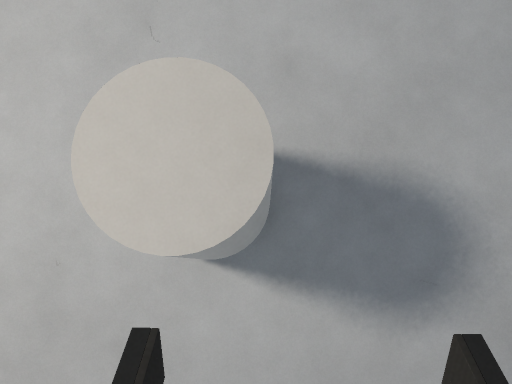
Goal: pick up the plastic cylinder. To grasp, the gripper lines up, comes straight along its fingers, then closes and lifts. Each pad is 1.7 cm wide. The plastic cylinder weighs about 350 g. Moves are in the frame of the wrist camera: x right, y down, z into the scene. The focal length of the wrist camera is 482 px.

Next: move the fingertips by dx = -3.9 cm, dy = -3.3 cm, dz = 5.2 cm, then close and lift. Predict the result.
It's held firmly, and lifts cleanly.

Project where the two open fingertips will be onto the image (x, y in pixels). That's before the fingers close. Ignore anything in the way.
(82, 212) and (278, 215)

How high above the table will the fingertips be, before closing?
9.6 cm

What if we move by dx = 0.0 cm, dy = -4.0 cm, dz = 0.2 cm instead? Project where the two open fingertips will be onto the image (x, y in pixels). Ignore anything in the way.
(163, 191) and (443, 195)

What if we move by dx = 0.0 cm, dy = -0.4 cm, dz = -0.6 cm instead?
(157, 345) and (456, 351)

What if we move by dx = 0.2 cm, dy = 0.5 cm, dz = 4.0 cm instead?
(193, 326) and (405, 330)

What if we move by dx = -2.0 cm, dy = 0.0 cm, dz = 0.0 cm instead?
(81, 352) and (364, 358)

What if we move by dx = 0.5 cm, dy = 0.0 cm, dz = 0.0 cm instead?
(181, 352) and (465, 358)

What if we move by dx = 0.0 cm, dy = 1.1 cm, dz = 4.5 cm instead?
(188, 340) and (393, 344)

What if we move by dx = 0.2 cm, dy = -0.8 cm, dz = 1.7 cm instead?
(182, 303) and (430, 308)
